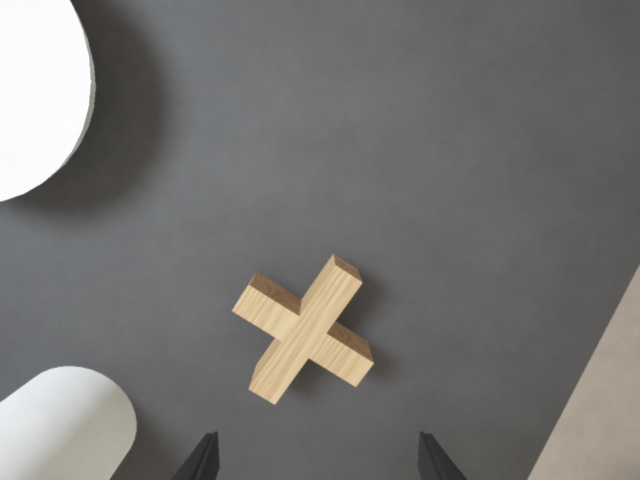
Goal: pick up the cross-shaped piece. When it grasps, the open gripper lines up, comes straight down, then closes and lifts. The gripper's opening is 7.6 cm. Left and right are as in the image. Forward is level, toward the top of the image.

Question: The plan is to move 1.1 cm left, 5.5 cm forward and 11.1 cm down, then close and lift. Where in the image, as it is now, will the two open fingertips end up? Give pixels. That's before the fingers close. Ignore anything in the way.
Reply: (242, 248) and (360, 248)

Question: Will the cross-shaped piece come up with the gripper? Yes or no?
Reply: No

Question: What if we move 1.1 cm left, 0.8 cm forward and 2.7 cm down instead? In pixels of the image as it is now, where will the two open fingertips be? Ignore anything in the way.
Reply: (209, 388) and (379, 388)

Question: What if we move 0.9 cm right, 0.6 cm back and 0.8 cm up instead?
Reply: (239, 478) and (447, 478)

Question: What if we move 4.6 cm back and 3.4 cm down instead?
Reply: (241, 479) and (395, 479)

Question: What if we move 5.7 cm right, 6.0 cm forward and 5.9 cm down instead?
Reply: (356, 259) and (506, 259)
